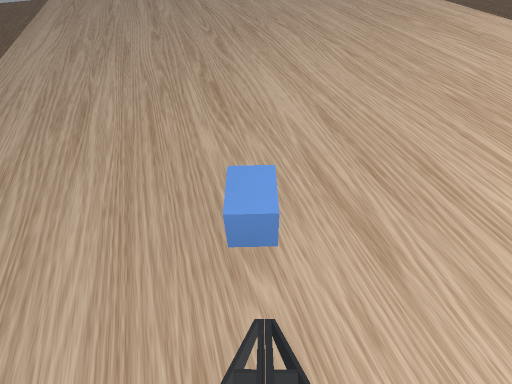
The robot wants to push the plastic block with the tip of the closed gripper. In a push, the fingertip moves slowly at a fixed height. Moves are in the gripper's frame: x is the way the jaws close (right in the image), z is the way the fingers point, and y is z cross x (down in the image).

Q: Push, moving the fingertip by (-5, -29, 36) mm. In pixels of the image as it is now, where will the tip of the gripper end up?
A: (254, 232)

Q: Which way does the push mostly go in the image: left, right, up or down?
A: up

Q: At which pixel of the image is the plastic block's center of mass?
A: (252, 205)

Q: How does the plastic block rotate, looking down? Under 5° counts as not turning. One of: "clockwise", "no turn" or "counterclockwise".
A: no turn

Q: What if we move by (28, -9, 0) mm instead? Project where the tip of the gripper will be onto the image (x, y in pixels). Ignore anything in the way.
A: (336, 304)
